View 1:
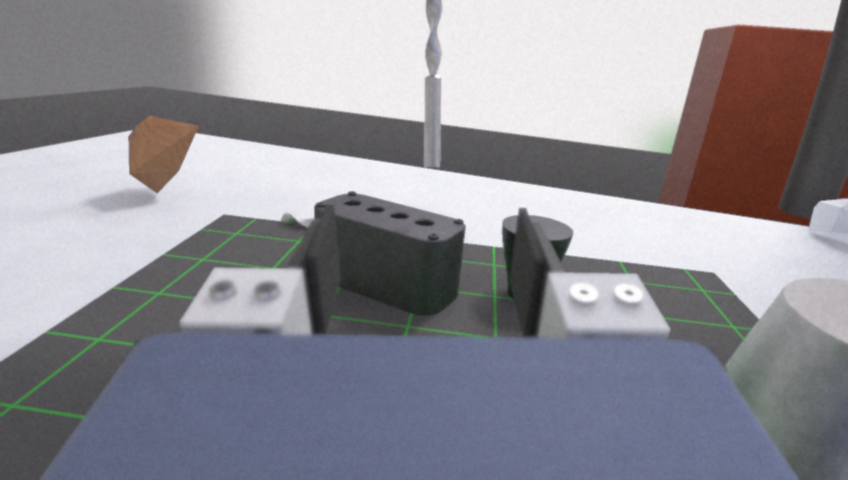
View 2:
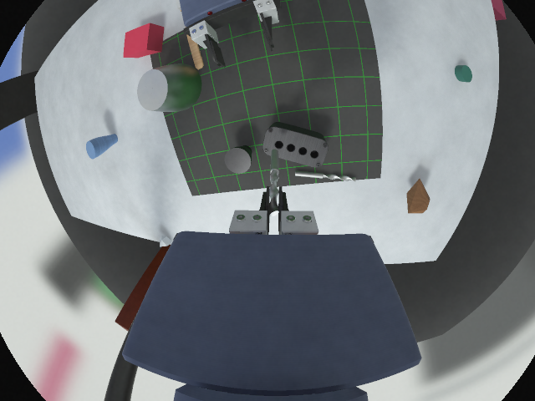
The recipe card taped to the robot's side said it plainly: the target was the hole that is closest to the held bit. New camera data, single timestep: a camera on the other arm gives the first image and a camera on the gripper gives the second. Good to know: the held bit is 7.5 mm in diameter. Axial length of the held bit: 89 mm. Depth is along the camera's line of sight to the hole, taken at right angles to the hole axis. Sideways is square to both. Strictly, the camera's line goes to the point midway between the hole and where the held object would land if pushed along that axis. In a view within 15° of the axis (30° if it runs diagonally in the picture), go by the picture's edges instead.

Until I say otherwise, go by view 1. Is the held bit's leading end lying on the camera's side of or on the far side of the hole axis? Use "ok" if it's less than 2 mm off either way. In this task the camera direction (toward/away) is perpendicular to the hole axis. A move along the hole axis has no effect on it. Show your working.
View 1: leading end at [431, 168], hole at [424, 222]
View 2: leading end at [274, 151], hole at [278, 144]
Let g be the gap along the axis, d the offset away from view 1's camera, and s the offset to the right in view 1
s ≈ 1.4 mm
In view 1 it looks 25.0 mm out along the axis: 0.94 g + 0.34 d = 25.0
In view 2 it looks 8.3 mm out along the axis: 0.29 g + 0.78 d + 0.55 s = 8.3
Solving: g = 26.7 mm, d = -0.3 mm
Final answer: ok

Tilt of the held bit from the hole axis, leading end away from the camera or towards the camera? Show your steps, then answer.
If it were straight, the held bit would be seen about 76° from end-on
It's seen about 86° from end-on
Its back end leans 86 - 76 = 10° away from the camera, so its leading end points towards the camera
Final answer: Towards

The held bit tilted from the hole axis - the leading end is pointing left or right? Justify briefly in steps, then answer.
Leading end at [431, 168]
50 mm back along its center line: [433, 52]
If it were straight, that would be at [442, 51]
The difference has a component of 8.6 px left
At about 2.33 px/mm, that's 8.6 / 2.33 = 3.7 mm
Its back end leans asin(3.7 / 50) = 4° that way, so its leading end points right
Final answer: Right
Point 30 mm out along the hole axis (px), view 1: [429, 160]
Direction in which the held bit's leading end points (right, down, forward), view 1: [-0.01, 0.98, 0.21]
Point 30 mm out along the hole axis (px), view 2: [275, 152]
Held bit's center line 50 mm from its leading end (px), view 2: [274, 179]
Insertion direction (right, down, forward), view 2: [0.13, -0.53, 0.84]
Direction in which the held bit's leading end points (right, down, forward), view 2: [0.01, -0.65, 0.76]
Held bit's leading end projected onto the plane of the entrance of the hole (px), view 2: [277, 145]
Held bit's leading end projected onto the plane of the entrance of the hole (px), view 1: [427, 222]
